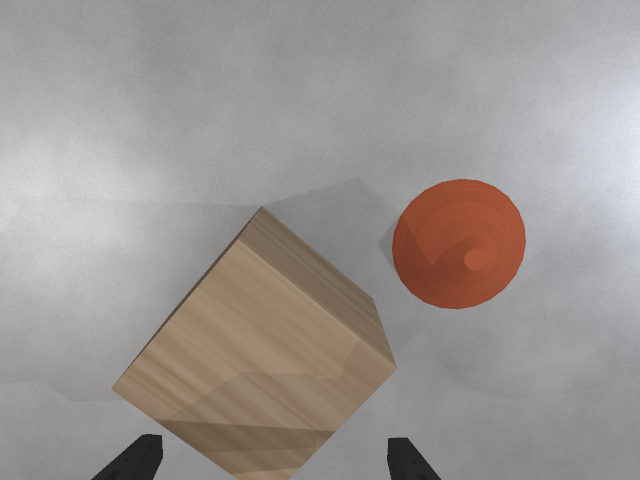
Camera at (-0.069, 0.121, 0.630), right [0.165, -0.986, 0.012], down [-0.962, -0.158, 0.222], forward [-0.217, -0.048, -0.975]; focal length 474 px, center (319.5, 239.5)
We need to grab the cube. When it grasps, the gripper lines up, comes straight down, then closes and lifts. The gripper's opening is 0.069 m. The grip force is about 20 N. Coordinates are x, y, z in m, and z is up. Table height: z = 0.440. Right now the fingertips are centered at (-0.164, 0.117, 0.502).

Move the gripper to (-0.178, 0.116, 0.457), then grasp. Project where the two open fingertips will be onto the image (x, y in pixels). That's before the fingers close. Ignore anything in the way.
(197, 405) and (367, 407)

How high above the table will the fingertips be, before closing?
0.017 m

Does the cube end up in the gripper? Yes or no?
No
